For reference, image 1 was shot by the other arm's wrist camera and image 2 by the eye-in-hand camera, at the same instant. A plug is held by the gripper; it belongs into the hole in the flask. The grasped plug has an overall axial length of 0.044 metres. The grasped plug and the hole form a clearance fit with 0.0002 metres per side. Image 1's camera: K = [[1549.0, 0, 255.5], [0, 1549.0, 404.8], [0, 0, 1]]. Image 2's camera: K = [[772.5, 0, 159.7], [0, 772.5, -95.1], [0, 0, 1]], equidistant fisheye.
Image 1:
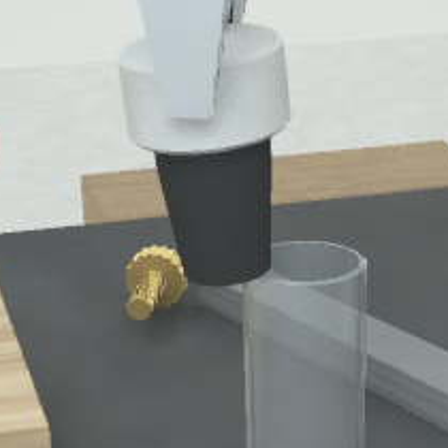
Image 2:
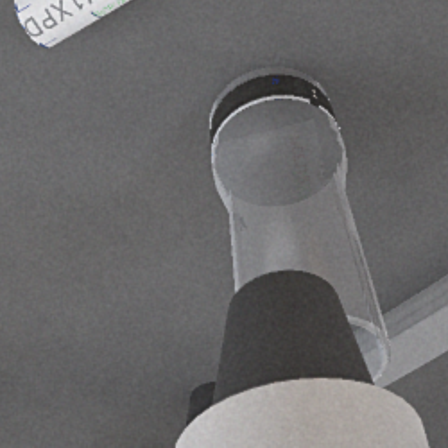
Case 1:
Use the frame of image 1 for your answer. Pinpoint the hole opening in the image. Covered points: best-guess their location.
(304, 261)
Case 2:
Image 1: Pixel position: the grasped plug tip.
(227, 268)
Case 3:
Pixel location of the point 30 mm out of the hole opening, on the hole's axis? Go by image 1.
(303, 112)
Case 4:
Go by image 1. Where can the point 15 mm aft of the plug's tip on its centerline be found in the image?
(218, 195)
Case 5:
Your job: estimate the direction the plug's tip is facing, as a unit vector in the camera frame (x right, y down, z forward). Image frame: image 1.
[0.10, 0.88, 0.46]
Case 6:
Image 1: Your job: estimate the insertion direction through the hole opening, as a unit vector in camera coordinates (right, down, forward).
[0.02, 0.90, 0.43]
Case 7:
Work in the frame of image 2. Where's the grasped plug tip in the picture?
(284, 312)
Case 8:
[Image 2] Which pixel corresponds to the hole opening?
(317, 366)
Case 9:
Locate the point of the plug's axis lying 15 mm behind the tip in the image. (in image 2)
(291, 382)
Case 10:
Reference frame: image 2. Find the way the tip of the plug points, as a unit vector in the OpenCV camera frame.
[0.06, -0.19, 0.98]
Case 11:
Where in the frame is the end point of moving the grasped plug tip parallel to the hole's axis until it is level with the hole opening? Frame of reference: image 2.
(283, 308)
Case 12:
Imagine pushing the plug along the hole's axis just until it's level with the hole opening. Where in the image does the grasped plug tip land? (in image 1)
(227, 273)
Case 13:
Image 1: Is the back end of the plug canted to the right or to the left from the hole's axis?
Left
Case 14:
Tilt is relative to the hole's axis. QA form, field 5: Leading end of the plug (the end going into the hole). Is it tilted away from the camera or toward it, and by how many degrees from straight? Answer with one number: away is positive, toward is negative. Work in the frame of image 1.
1.7°
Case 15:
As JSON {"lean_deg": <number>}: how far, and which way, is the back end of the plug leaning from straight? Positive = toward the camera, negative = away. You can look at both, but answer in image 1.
{"lean_deg": 1.7}
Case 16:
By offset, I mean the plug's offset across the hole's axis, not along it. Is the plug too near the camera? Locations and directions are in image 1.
Yes
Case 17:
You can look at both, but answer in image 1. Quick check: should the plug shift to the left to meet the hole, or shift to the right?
It should shift to the right.
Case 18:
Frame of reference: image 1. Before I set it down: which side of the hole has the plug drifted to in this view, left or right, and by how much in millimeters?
Left, 15 millimeters
